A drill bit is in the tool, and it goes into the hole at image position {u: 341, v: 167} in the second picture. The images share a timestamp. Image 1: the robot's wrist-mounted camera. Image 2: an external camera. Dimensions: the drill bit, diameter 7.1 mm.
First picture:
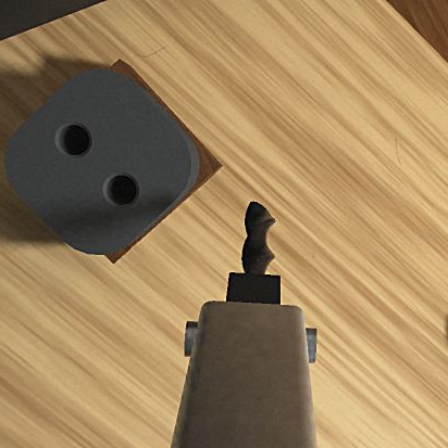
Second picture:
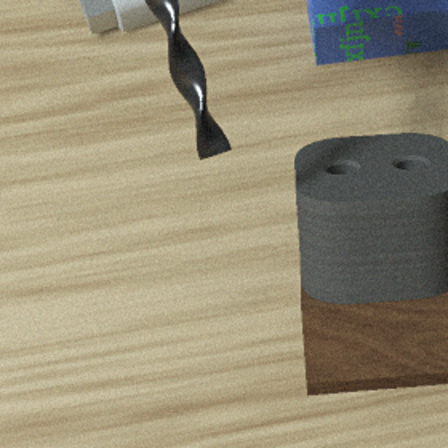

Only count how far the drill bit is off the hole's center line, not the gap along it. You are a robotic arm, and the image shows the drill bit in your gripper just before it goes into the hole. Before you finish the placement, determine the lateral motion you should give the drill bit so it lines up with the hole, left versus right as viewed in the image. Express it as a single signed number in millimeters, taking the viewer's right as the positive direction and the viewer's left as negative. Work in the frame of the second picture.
+27 mm
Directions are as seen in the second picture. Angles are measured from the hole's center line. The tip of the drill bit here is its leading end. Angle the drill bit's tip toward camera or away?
away
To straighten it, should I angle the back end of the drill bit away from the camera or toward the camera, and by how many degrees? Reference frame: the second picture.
Toward the camera, 16 degrees
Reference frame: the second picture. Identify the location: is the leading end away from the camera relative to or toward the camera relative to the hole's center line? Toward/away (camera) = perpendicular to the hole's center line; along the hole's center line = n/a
toward
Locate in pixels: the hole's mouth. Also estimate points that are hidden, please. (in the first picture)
x=121, y=190
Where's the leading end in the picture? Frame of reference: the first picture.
x=260, y=212
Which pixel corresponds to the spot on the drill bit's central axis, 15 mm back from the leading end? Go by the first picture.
x=259, y=240
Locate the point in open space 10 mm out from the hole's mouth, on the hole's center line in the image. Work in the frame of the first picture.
x=113, y=191
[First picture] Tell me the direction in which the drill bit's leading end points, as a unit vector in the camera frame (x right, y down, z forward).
[-0.05, -0.51, 0.86]
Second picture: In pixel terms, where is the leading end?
x=215, y=154
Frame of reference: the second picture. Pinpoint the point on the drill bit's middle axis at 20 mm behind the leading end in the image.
x=185, y=65
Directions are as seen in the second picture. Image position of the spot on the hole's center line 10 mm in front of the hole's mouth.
x=338, y=127
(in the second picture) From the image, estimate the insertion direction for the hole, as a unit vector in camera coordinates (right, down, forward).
[0.02, 0.94, 0.35]
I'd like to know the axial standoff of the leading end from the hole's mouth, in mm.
14
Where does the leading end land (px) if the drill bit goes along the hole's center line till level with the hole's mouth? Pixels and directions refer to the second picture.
x=221, y=214
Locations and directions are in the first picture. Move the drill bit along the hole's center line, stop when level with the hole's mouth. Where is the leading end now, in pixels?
x=261, y=209
